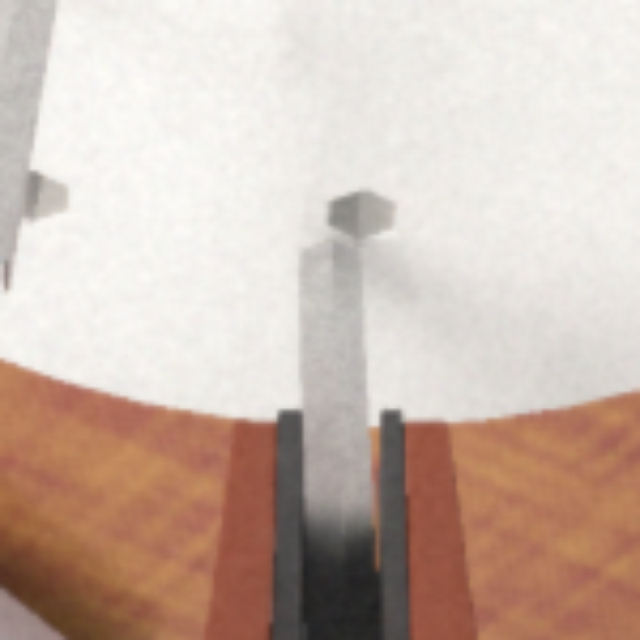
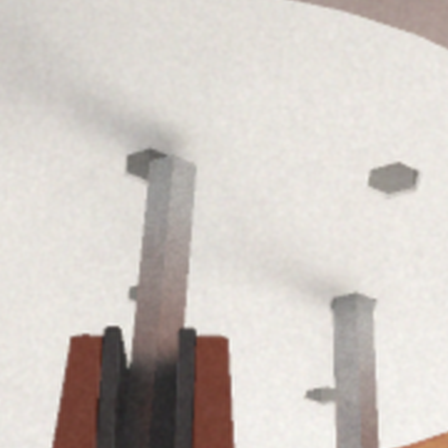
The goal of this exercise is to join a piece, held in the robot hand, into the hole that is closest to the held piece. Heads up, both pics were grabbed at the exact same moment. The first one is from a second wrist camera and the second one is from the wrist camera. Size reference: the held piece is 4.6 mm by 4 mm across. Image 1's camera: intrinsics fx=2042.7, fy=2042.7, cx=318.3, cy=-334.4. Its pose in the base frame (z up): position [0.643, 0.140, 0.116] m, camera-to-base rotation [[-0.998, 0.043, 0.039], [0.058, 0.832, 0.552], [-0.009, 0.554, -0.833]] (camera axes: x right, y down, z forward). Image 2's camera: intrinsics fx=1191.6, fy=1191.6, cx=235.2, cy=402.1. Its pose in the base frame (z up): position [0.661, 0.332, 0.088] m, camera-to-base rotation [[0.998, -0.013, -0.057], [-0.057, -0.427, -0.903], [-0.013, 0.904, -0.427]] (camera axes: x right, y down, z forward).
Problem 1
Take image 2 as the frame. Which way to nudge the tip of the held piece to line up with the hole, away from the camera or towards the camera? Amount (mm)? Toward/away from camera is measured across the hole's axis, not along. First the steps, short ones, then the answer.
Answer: Image 2: tip at (173, 169), hole at (150, 167)
Image 1: tip at (329, 259), hole at (362, 218)
Let g be the gap along the axis, d the offset away from image 2's camera, and s the offset to the right in image 2
s ≈ 2.0 mm
In image 2 it looks 0.0 mm out along the axis: 0.81 g + 0.59 d - 0.01 s = 0.0
In image 1 it looks 2.6 mm out along the axis: 0.75 g - 0.66 d - 0.07 s = 2.6
Solving: g = 1.7 mm, d = -2.3 mm
=> 2.3 mm away

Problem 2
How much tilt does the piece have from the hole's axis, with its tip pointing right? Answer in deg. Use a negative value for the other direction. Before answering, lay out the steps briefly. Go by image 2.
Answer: Tip at (173, 169)
20 mm back along its center line: (155, 370)
If it were straight, that would be at (164, 375)
The difference has a component of 8.9 px left
At about 12.63 px/mm, that's 8.9 / 12.63 = 0.7 mm
Its back end leans asin(0.7 / 20) = 2° that way, so its tip points right
=> 2

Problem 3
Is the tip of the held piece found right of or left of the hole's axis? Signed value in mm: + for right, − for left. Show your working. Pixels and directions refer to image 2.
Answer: Tip at (173, 169), hole at (150, 167)
Gap along the axis ≈ 1.7 mm
Pushed straight in, it lands at (173, 153)
Its miss has a component of 22.9 px right
Scale that way ≈ 11.37 px/mm
Offset = 22.9 / 11.37 = 2.0 mm
=> 2.0

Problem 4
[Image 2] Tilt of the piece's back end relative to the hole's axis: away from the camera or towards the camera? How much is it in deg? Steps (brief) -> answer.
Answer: If it were straight, the piece would be seen about 54° from end-on
It's seen about 52° from end-on
Its back end leans 54 - 52 = 2° towards the camera, so its tip points away from the camera
=> 2° towards
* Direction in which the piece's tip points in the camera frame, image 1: [-0.02, -0.59, 0.81]
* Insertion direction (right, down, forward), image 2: [0.01, -0.90, 0.43]
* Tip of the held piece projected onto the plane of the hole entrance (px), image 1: (329, 239)
